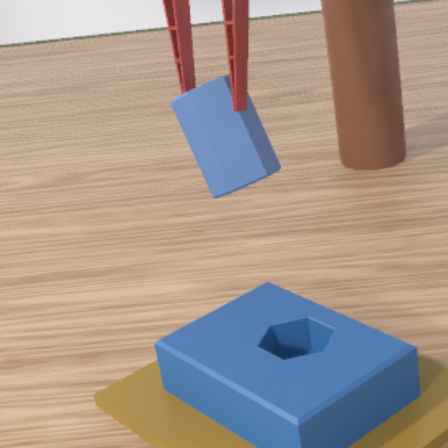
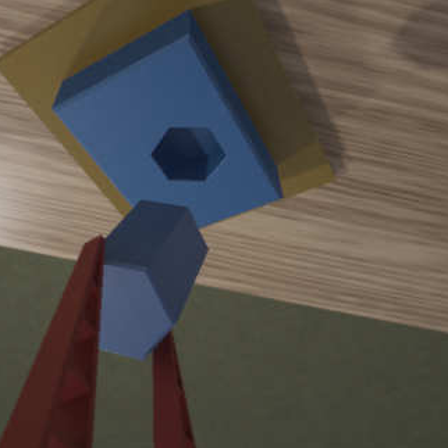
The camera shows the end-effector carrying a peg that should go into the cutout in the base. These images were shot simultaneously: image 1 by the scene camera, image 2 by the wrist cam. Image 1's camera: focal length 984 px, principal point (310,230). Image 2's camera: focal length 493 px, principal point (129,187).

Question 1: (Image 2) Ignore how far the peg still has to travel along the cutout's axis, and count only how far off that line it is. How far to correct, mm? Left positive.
-10.8 mm
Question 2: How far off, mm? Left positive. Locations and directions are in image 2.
10.8 mm
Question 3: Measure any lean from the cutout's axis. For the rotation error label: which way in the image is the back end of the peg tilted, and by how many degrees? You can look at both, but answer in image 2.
Left, 13.3°
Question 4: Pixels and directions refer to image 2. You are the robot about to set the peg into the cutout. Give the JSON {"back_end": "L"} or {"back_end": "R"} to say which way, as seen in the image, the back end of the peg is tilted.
{"back_end": "L"}
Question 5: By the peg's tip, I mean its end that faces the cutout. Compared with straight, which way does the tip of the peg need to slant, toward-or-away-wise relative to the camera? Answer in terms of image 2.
Toward the camera
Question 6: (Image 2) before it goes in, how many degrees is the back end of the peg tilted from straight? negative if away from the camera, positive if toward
+21.6°
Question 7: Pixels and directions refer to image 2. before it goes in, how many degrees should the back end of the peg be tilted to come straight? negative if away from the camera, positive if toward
-21.6°
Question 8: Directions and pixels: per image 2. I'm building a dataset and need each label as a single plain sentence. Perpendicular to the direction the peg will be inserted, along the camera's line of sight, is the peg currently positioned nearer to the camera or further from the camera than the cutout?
It is positioned nearer to the camera.
